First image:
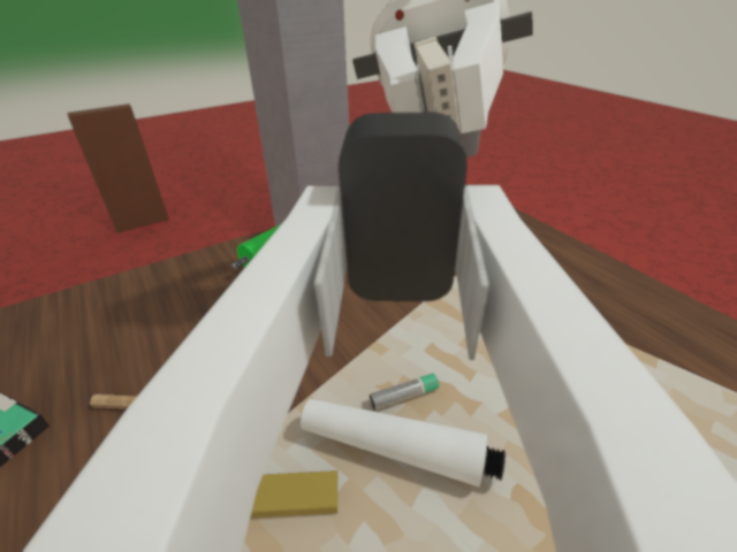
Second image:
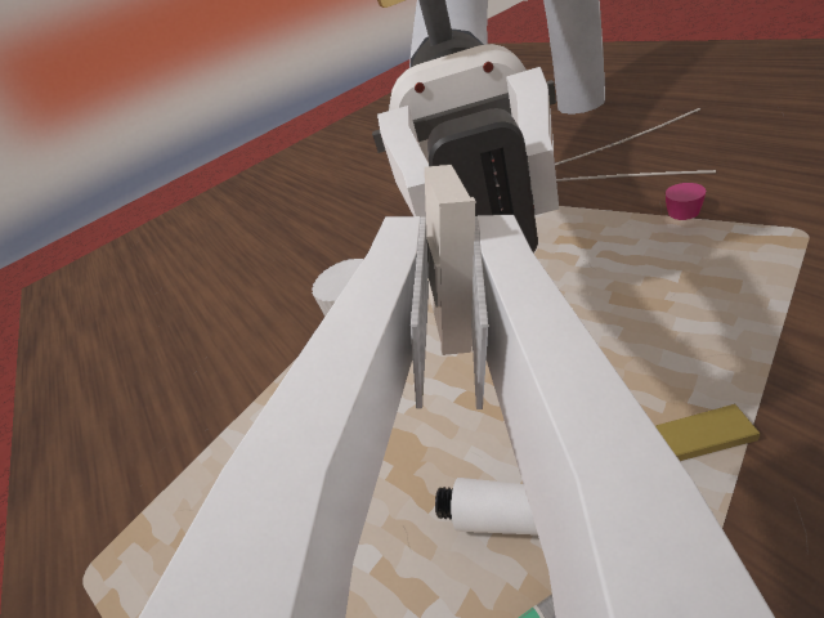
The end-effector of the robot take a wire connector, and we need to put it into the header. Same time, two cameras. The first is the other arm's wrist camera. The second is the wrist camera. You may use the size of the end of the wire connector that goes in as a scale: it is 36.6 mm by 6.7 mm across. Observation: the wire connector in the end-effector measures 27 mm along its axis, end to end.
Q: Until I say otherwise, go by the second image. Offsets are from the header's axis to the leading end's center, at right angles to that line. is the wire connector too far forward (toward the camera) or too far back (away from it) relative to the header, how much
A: too far forward, 10.8 mm
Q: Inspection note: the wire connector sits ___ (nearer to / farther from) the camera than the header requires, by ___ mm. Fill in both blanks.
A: Nearer to, 10.8 mm
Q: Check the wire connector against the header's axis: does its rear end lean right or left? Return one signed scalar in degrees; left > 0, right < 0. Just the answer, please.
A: -7
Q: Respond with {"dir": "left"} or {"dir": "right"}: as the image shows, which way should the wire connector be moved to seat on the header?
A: {"dir": "right"}
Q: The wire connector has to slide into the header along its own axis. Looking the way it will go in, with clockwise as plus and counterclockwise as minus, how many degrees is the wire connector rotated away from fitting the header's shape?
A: +13°
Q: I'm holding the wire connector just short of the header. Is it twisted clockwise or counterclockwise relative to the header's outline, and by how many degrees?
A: Clockwise, 13 degrees.
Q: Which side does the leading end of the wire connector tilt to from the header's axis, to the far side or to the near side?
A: Far side
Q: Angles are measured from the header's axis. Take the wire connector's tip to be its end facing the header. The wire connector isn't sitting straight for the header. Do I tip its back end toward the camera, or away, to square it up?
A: Away
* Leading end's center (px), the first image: (448, 125)
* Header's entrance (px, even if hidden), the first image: (385, 202)
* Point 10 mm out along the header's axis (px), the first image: (386, 185)
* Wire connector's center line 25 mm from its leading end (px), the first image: (434, 97)
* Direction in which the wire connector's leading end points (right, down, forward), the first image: [0.06, 0.66, -0.75]
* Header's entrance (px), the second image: (501, 205)
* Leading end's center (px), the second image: (439, 234)
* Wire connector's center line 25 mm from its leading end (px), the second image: (455, 280)
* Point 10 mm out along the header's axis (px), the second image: (506, 219)
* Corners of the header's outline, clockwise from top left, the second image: (480, 153), (503, 147), (520, 251), (499, 255)
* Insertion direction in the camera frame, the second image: [0.01, -0.60, 0.80]
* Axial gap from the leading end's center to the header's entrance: 29.7 mm
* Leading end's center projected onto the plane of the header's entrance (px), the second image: (435, 189)
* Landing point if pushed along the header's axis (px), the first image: (457, 166)
